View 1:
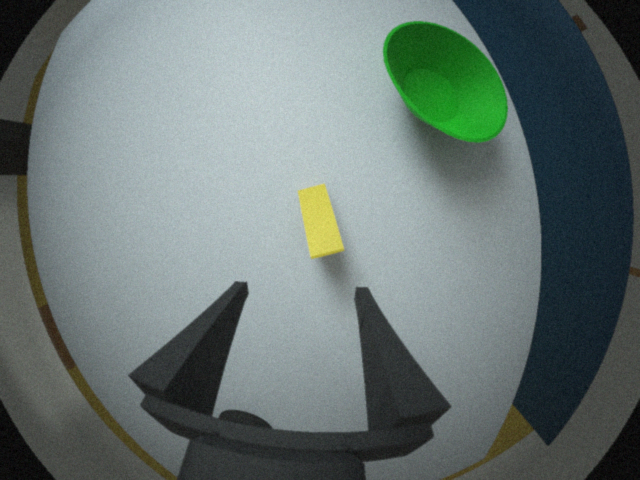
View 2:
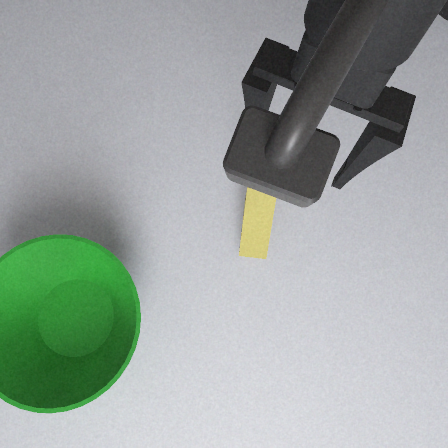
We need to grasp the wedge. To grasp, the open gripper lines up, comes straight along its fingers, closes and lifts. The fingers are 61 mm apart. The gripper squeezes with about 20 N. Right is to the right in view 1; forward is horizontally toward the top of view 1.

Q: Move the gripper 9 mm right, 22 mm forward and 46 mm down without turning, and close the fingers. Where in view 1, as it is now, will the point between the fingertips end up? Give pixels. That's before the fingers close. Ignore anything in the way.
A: [317, 240]

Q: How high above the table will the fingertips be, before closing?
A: 43 mm

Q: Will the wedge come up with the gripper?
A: No
